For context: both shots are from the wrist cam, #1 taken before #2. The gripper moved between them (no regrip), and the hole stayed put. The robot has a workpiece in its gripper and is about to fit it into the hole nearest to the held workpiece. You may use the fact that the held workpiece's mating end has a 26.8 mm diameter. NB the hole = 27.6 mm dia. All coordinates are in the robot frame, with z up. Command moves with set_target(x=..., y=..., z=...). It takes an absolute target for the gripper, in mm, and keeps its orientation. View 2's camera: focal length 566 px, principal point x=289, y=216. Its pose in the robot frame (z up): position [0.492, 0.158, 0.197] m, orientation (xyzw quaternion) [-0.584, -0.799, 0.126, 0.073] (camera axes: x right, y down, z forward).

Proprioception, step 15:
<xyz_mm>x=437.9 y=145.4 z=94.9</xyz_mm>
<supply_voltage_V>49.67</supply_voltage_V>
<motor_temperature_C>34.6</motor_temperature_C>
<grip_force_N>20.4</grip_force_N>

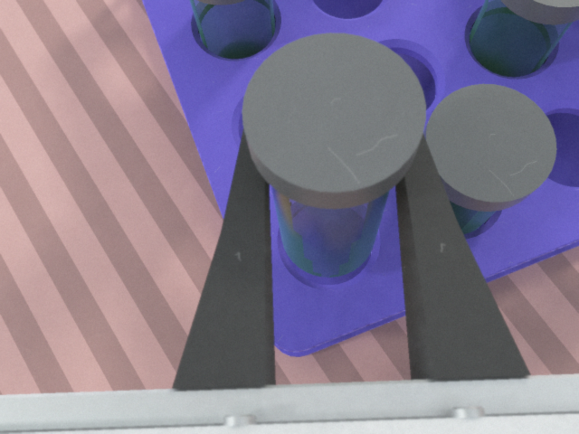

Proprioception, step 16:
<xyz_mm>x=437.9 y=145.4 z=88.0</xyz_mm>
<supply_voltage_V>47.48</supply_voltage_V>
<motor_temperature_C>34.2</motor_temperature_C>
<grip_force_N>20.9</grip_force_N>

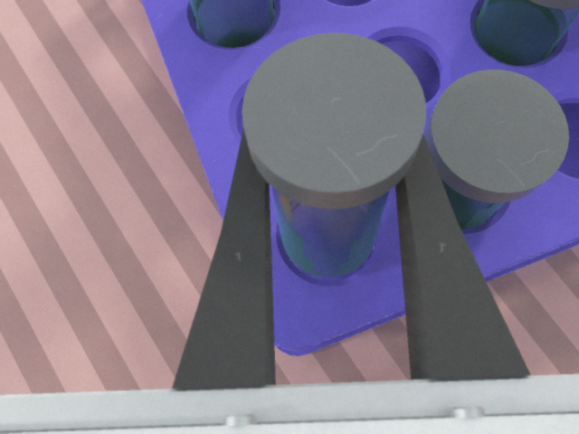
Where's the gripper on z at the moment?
88.0
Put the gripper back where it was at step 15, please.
set_target(x=437.9, y=145.4, z=94.9)
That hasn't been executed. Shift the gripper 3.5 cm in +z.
set_target(x=437.9, y=145.4, z=123.0)
